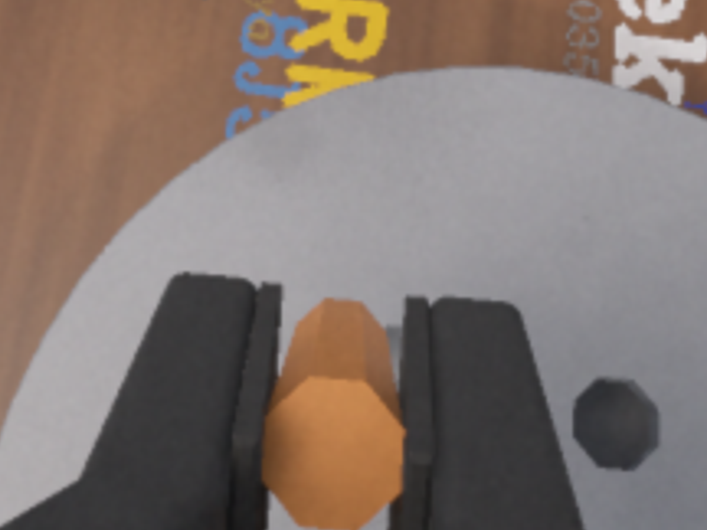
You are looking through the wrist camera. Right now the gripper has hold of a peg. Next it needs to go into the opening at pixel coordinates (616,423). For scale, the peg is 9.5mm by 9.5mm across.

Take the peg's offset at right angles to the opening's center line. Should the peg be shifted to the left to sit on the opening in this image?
No
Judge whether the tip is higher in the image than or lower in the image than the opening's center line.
Higher
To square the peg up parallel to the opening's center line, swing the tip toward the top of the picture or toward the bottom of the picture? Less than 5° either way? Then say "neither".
Down
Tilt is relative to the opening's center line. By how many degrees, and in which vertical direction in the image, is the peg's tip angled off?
11° up
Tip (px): (340,346)
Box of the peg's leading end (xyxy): [294, 298, 385, 396]
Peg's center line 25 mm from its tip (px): (337,382)
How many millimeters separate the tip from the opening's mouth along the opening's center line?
Can't tell exactly from nearly end-on: about 29 to 51 mm. A look from the side would help.
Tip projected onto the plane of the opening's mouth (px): (347,366)
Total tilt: 11°
